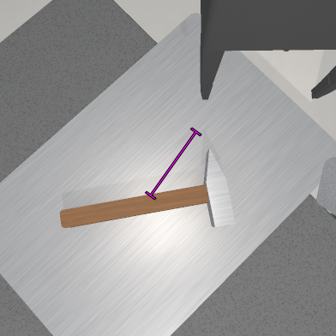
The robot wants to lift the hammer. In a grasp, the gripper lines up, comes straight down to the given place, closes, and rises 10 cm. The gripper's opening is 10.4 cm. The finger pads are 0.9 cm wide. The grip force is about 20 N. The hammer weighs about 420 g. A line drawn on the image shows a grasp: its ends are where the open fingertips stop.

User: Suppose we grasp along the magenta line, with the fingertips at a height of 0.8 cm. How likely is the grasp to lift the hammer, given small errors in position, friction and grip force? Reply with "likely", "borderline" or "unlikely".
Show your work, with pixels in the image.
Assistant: Open fingertips: (150, 195) and (196, 131)
Way in: a finger hits the hammer at (149, 194).
Answer: unlikely
